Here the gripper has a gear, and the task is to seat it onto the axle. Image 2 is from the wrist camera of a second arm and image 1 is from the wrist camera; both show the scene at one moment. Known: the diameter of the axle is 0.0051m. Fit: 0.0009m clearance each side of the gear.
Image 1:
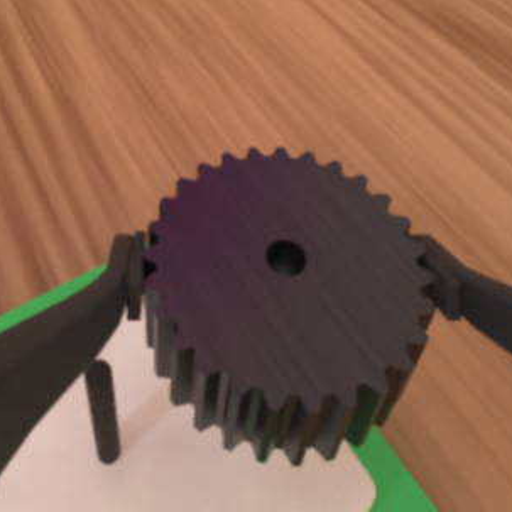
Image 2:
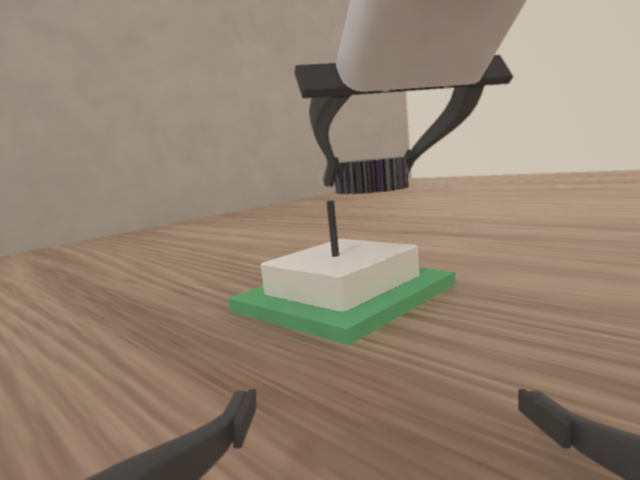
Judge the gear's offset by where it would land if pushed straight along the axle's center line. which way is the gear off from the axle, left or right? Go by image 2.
right

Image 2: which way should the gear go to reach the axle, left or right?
left

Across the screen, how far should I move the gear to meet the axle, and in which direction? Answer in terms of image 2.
27.5 mm to the left

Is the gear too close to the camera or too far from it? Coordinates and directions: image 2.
Too far

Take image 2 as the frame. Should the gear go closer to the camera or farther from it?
Closer

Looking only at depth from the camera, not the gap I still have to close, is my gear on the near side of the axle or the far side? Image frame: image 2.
It's on the far side.
